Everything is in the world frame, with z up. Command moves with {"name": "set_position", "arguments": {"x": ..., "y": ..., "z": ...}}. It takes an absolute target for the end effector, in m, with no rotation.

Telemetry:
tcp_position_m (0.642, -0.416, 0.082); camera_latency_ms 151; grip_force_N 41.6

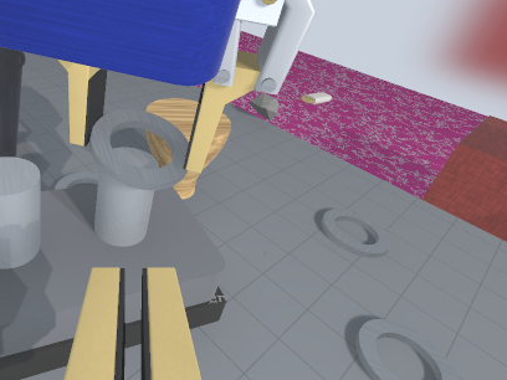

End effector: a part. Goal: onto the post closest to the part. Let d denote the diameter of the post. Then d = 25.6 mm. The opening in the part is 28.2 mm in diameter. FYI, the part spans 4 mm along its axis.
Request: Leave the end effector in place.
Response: {"name": "set_position", "arguments": {"x": 0.642, "y": -0.416, "z": 0.082}}

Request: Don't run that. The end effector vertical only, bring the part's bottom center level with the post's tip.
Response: {"name": "set_position", "arguments": {"x": 0.642, "y": -0.416, "z": 0.075}}

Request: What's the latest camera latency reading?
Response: 151 ms
